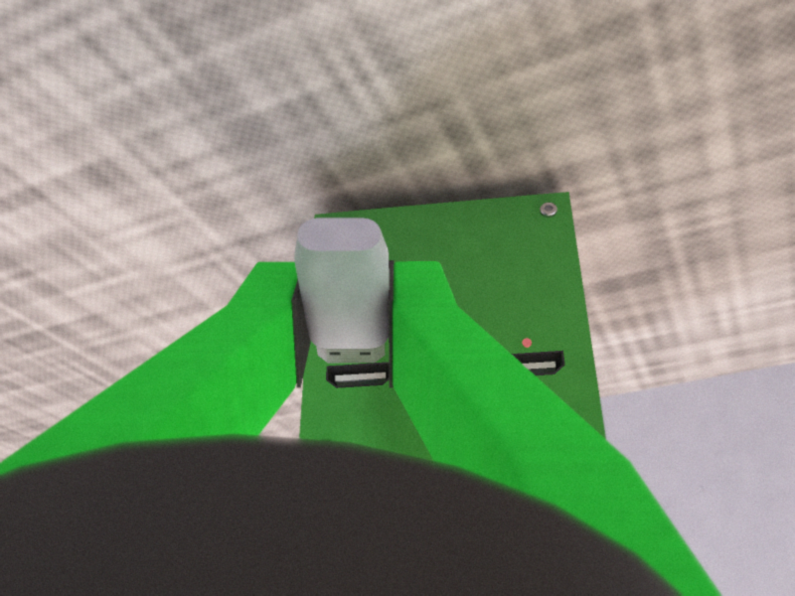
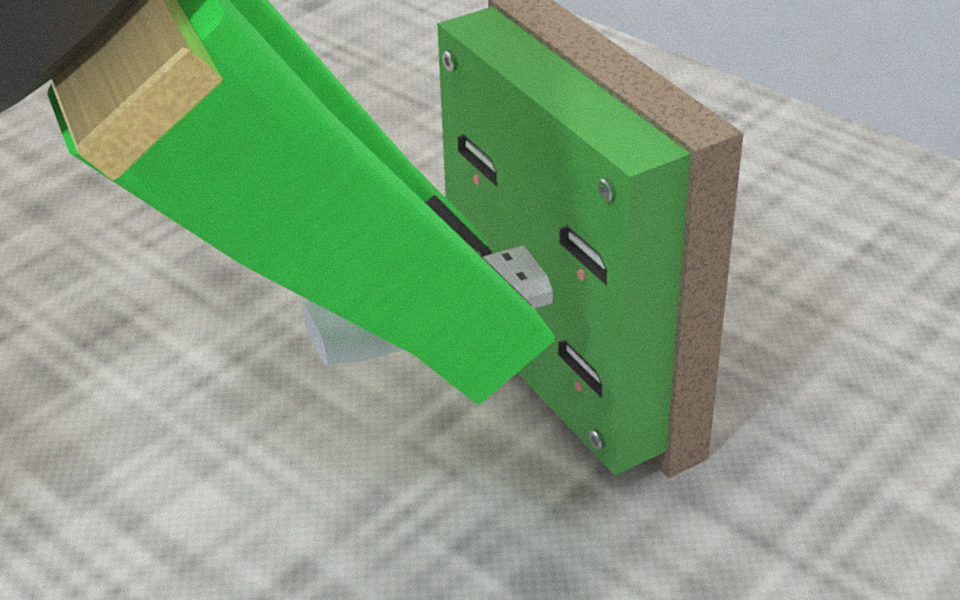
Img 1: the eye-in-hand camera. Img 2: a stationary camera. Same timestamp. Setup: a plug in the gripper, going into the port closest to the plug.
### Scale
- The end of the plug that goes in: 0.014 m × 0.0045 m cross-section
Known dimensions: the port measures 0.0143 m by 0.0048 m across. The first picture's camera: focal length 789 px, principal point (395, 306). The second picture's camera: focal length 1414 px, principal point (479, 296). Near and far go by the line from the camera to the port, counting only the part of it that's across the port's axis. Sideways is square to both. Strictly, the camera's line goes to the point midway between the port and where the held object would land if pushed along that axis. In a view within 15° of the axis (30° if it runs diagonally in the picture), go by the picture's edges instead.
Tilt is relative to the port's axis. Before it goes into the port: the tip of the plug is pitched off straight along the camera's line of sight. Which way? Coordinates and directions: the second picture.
Toward the lens
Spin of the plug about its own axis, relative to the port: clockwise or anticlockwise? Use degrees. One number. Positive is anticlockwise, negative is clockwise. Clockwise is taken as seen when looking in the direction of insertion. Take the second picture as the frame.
0
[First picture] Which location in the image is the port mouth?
(359, 375)
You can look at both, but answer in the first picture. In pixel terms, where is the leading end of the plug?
(351, 353)
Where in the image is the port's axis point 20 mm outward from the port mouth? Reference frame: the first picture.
(341, 330)
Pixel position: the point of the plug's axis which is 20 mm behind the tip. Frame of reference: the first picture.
(346, 303)
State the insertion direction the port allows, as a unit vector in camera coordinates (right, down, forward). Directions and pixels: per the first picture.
[0.14, 0.52, 0.84]
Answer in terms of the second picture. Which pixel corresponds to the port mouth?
(582, 251)
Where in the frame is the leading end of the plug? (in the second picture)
(536, 270)
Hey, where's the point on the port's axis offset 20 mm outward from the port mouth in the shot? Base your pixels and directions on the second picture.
(488, 289)
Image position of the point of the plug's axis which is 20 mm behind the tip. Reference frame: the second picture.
(431, 300)
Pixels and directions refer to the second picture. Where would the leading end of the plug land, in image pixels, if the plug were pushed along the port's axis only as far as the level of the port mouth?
(582, 251)
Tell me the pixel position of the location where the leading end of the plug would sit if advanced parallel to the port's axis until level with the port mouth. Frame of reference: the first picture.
(359, 375)
